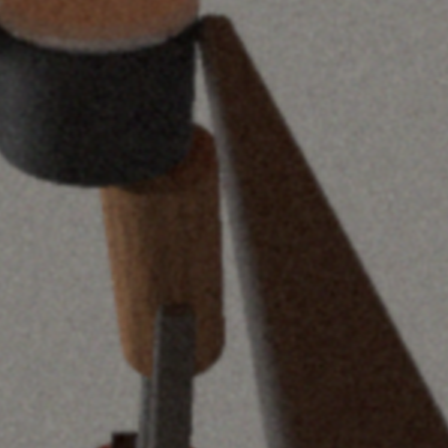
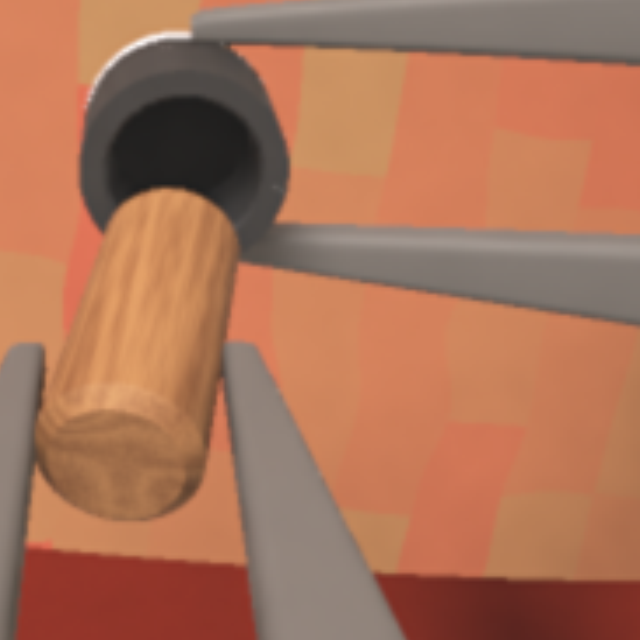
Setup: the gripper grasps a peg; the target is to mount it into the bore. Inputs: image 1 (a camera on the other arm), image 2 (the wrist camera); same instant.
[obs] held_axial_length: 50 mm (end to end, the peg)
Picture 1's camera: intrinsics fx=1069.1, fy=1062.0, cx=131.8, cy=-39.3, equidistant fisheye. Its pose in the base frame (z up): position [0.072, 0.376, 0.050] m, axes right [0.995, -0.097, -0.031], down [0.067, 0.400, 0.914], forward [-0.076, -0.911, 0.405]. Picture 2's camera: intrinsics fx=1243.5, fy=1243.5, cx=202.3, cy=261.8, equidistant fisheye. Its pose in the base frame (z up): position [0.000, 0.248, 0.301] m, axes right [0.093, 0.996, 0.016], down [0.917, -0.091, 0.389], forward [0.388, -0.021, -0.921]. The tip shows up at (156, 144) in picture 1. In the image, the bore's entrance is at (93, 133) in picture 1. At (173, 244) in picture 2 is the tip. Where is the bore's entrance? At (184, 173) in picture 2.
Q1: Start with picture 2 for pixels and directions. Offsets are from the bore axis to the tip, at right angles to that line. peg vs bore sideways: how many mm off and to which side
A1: 2.5 mm, left

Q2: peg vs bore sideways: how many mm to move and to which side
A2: 2.5 mm, right

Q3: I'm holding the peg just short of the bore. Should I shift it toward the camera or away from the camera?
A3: I should shift it toward the camera.

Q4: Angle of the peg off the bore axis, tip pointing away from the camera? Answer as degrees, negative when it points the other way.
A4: -5

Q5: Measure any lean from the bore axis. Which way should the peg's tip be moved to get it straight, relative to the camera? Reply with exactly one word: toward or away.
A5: away
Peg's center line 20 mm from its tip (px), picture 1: (164, 235)
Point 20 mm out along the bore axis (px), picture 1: (93, 239)
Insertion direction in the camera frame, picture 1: [0.02, -0.93, -0.37]
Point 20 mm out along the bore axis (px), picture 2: (190, 226)
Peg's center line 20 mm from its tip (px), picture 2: (153, 319)
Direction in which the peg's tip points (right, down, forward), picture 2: [0.10, -0.48, 0.87]
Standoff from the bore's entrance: 2.9 mm
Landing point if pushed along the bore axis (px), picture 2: (172, 236)
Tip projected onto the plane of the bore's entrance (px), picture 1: (157, 128)
